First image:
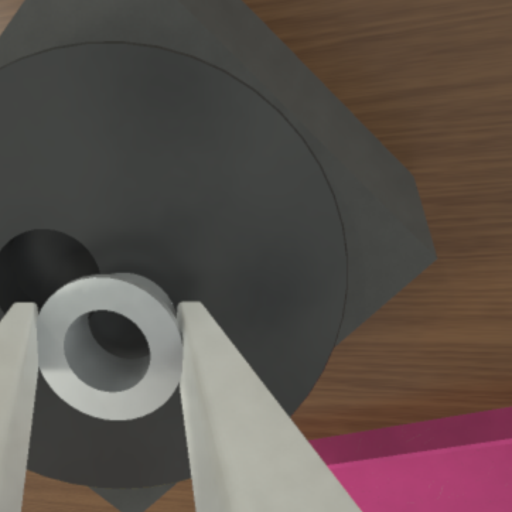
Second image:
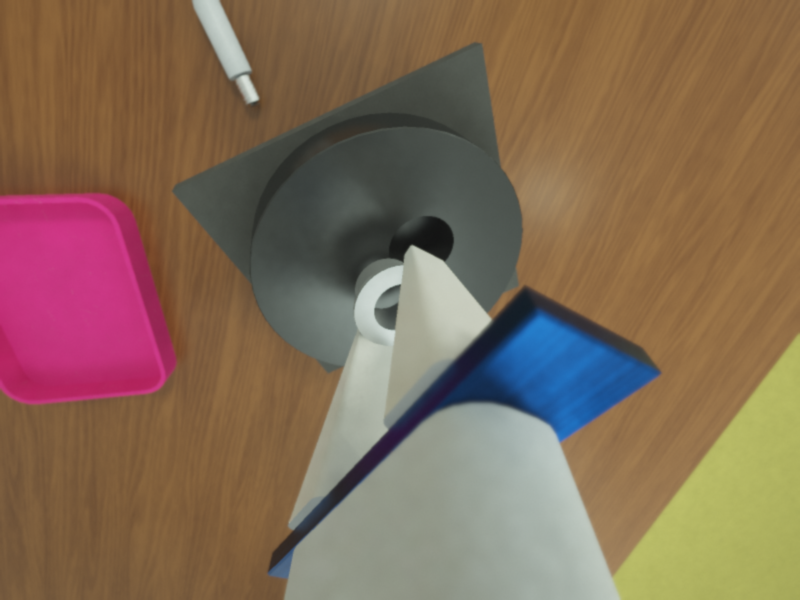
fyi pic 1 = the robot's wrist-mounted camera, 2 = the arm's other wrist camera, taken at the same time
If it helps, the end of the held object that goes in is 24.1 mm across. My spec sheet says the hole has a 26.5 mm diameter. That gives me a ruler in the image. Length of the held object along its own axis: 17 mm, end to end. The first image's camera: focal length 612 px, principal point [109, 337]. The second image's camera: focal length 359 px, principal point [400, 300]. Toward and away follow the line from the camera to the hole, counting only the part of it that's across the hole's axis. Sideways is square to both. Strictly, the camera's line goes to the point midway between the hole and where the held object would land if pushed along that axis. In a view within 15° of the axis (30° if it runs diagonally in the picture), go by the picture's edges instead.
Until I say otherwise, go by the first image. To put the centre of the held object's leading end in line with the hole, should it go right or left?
left

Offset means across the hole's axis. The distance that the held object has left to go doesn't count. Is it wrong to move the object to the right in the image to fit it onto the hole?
Yes

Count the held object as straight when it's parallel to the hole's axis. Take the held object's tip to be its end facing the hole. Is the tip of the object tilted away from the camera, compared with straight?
No

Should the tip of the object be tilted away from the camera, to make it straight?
Yes

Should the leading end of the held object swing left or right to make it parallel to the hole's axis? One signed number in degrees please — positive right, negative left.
-9.7

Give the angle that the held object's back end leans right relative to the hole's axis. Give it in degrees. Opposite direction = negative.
-9.7
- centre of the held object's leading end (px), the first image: [126, 322]
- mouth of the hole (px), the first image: [46, 284]
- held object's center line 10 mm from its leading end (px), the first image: [115, 339]
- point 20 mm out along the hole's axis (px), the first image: [28, 313]
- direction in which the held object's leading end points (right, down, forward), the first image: [0.27, -0.39, 0.88]
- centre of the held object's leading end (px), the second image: [385, 287]
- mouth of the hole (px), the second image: [421, 247]
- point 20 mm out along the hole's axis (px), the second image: [439, 276]
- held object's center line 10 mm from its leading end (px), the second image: [393, 298]
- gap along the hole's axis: 4.0 mm
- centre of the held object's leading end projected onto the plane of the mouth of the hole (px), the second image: [382, 281]
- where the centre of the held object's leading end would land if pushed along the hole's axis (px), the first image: [127, 316]

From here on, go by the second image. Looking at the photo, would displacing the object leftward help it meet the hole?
No
